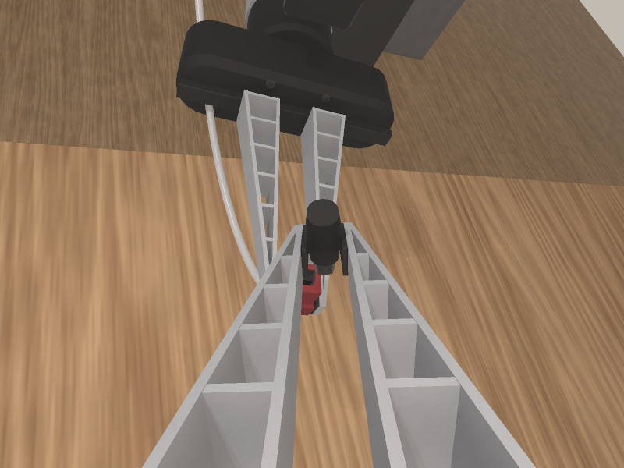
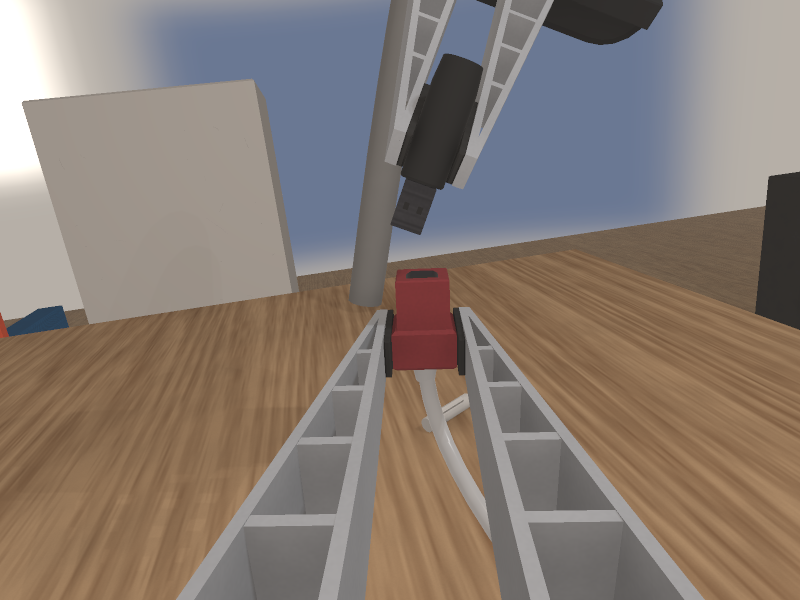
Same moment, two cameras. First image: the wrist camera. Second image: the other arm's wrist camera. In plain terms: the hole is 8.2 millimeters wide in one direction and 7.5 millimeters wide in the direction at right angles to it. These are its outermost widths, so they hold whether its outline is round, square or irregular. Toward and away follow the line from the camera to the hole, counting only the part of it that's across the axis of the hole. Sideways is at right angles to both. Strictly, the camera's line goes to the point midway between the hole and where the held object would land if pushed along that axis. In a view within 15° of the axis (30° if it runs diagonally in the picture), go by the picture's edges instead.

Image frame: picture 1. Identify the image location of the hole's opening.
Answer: (306, 277)

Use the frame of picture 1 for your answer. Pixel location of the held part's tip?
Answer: (324, 266)

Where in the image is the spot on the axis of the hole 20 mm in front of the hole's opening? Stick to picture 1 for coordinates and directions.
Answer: (322, 255)

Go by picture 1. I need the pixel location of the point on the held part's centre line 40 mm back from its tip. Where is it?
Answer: (322, 214)

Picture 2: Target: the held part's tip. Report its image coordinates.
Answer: (405, 228)

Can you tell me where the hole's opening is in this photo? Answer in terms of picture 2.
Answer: (421, 274)

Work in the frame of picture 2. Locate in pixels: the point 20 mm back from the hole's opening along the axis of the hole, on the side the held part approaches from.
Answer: (419, 196)

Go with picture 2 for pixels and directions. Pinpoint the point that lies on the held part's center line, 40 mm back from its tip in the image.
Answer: (461, 67)

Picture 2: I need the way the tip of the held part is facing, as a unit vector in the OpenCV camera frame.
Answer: [-0.33, 0.91, 0.26]

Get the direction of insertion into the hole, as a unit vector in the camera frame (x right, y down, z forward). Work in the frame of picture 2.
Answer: [0.05, 0.95, 0.31]

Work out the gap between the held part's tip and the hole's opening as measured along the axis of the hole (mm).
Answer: 12 mm

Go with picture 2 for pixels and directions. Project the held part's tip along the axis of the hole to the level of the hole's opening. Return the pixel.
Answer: (407, 274)

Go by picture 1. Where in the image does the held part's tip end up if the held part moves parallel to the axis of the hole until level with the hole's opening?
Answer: (314, 278)

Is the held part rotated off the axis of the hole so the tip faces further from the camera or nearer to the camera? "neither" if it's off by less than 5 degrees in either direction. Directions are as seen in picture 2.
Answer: neither

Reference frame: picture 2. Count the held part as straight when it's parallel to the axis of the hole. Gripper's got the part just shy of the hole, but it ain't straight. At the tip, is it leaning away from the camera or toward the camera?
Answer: Toward

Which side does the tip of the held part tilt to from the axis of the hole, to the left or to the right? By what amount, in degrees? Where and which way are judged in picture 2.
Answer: Left, 22 degrees

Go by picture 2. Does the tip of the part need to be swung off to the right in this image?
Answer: Yes.
